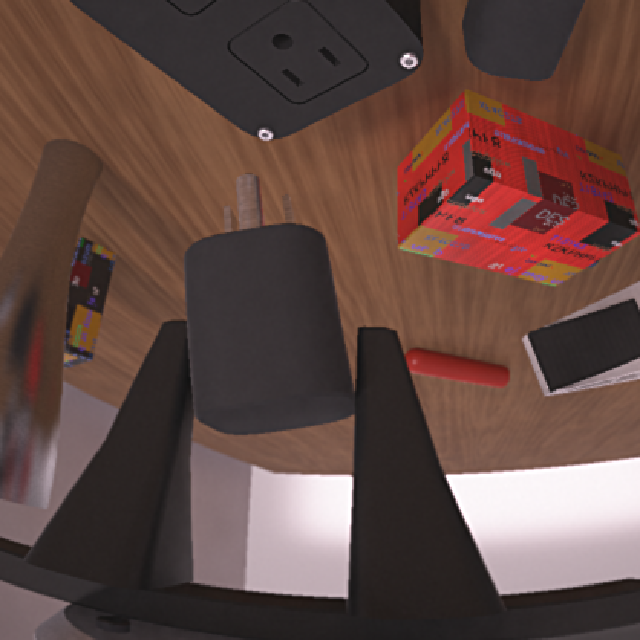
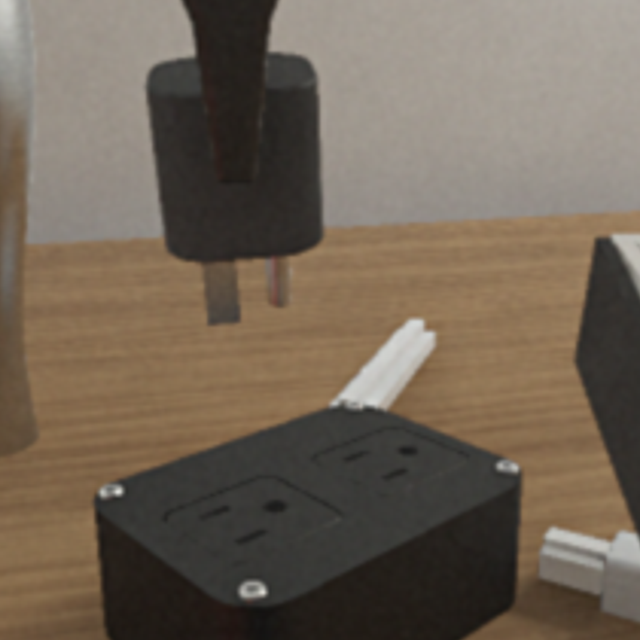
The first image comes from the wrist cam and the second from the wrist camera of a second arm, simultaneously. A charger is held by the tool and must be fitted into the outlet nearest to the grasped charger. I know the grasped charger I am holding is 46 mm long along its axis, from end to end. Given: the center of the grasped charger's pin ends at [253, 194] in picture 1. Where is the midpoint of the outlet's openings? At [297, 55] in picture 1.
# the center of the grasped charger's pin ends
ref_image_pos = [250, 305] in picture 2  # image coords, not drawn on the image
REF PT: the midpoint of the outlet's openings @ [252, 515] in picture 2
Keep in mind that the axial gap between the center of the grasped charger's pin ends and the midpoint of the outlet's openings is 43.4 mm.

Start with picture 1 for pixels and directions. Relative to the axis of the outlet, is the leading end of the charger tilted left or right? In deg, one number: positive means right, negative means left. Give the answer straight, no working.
-12
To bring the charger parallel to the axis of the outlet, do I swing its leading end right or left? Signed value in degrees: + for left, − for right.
-12
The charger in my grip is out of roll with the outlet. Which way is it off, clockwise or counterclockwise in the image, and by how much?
Clockwise, by 35°.
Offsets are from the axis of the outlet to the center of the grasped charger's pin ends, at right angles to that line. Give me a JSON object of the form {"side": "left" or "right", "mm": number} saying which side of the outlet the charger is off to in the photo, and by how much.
{"side": "left", "mm": 5}
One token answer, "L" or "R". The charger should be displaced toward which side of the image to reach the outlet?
R
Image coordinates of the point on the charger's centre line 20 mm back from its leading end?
[263, 282]
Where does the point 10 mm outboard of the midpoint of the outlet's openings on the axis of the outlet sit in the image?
[293, 82]
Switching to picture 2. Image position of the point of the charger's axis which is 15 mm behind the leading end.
[244, 235]
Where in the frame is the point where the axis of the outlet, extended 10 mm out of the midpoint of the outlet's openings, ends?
[251, 471]
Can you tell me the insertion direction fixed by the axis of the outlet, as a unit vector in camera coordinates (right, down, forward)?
[0.01, 0.96, 0.28]
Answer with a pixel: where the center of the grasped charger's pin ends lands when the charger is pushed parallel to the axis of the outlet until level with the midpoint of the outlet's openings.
[256, 505]
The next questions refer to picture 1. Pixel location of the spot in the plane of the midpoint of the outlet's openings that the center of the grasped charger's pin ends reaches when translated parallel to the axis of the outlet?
[279, 53]
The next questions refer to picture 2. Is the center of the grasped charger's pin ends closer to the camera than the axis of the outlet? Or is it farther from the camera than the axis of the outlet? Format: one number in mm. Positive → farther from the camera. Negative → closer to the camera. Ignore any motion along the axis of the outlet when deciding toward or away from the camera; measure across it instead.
5
